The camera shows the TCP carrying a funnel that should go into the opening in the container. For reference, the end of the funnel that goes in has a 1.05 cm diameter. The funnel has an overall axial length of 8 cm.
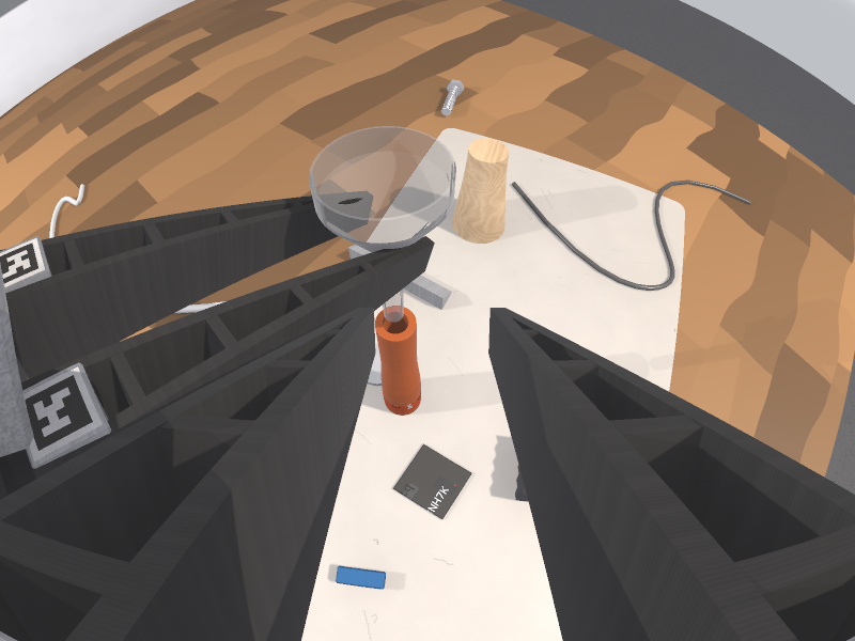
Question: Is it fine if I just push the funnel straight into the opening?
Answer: Yes. It's lined up and straight, so guide it straight in.
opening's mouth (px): (395, 322)
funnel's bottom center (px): (393, 313)
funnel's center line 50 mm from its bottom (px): (387, 235)
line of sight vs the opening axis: 31°
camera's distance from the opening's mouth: 20.6 cm
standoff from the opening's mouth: 7.9 mm
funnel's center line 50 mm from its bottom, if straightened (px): (387, 235)
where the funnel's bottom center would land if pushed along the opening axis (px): (394, 323)
